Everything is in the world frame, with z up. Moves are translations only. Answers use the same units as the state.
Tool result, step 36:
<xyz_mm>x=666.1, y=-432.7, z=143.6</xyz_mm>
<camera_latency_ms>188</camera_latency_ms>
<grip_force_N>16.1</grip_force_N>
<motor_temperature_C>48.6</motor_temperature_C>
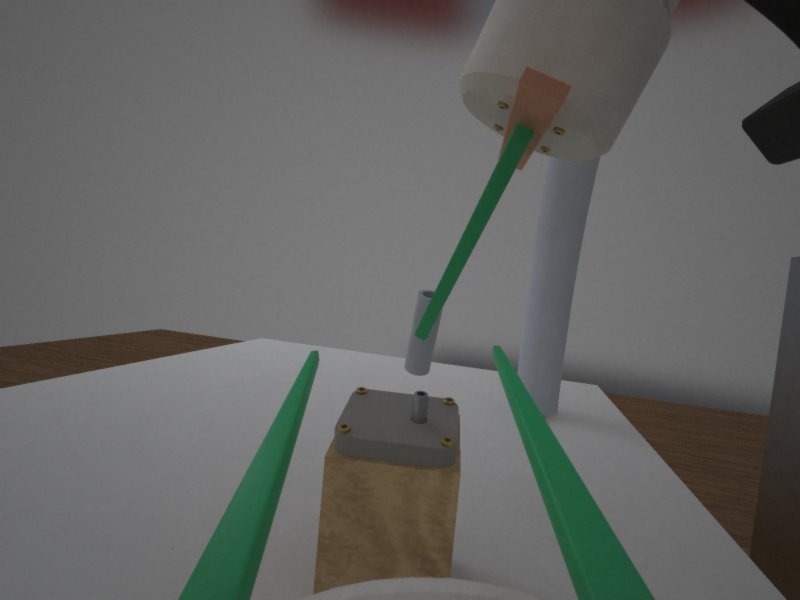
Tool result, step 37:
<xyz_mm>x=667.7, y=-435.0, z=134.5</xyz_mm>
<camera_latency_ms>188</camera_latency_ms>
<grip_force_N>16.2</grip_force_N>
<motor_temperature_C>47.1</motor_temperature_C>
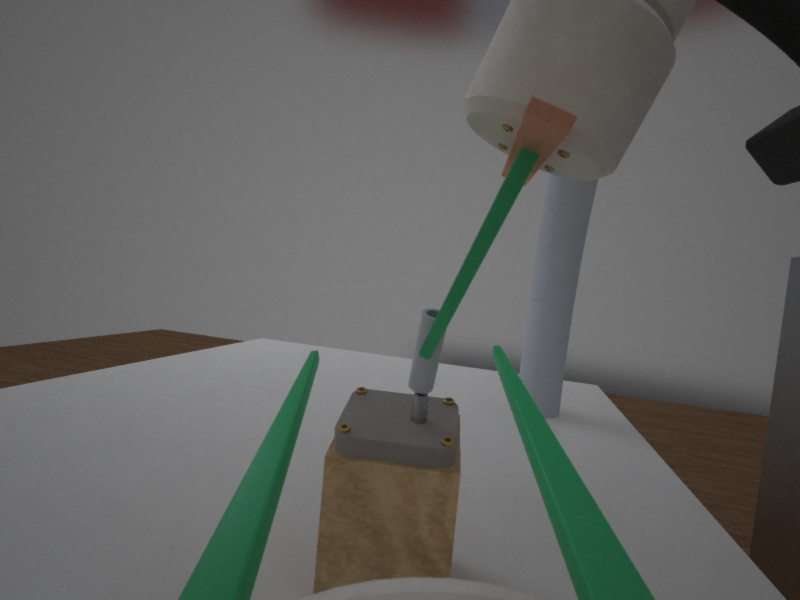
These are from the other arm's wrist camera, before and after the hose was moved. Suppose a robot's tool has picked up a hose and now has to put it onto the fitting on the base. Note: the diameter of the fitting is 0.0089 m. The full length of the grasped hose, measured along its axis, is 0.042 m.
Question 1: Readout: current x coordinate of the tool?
667.7 mm
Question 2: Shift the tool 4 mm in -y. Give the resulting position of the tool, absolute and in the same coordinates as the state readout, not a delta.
x=667.7, y=-439.0, z=134.5
